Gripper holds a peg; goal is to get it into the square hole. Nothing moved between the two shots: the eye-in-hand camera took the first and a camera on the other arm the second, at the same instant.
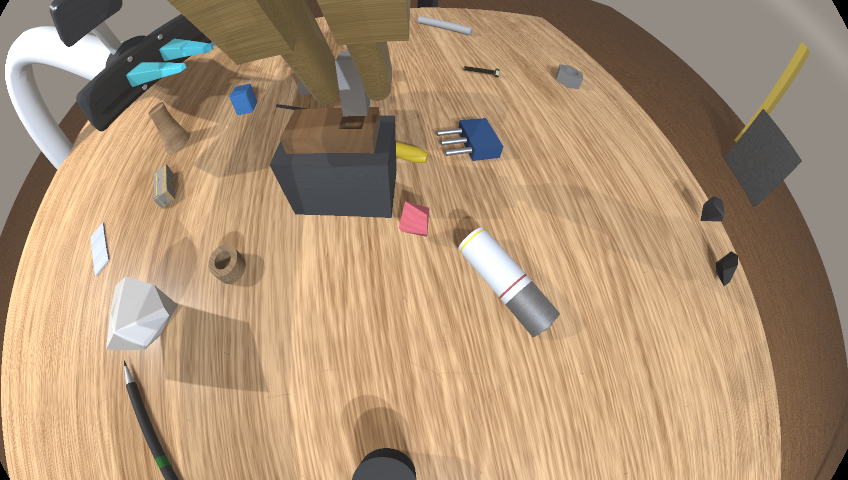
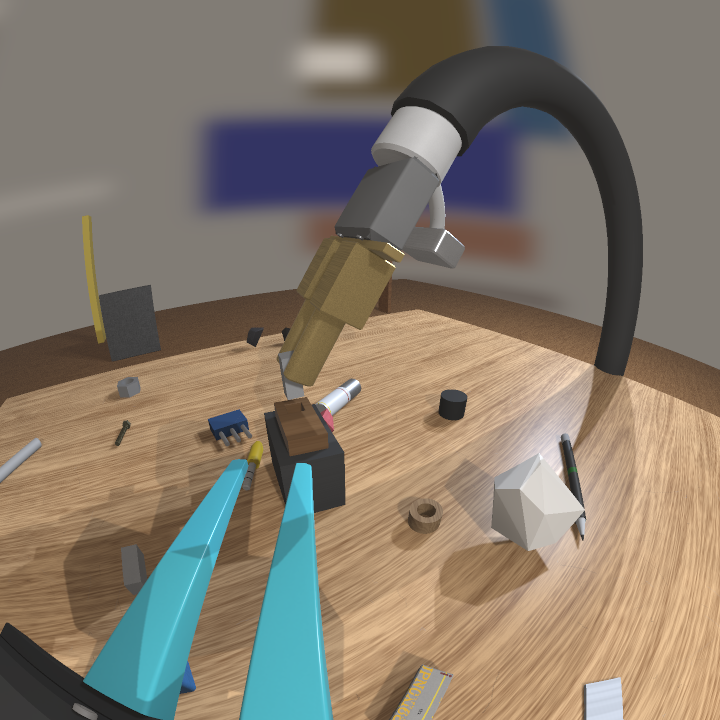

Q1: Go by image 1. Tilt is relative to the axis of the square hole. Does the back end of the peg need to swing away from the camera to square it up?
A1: No
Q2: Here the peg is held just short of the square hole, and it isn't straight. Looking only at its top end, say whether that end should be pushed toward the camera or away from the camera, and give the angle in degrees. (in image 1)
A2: Toward the camera, 3°
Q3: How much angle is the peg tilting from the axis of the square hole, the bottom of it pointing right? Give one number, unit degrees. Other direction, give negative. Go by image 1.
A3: -1
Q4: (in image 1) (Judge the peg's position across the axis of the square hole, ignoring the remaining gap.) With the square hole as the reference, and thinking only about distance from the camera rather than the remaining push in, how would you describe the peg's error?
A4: Closer to the camera than the target
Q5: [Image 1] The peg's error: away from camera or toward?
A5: Toward the camera.
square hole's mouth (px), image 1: (352,121)
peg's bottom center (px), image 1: (357,109)
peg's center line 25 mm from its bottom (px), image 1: (352,67)
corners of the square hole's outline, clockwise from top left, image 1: (343,114), (365,114), (361,128), (338,128)
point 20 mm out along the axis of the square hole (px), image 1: (347,91)
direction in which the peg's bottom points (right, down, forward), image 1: [-0.04, 0.54, 0.84]
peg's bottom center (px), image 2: (294,394)
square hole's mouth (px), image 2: (294,407)
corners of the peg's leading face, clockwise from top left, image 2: (284,392), (300,388), (304,396), (287,400)
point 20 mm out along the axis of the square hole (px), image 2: (292,383)
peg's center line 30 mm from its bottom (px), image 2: (288,357)
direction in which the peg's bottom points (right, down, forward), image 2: [0.04, 0.92, 0.40]
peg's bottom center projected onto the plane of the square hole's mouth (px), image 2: (295,404)
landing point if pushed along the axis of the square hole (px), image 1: (358,122)
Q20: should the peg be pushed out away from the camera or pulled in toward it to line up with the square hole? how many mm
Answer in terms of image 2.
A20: pulled in toward the camera, 3.9 mm
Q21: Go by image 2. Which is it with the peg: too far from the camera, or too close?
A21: Too far from the camera, 3.9 mm.
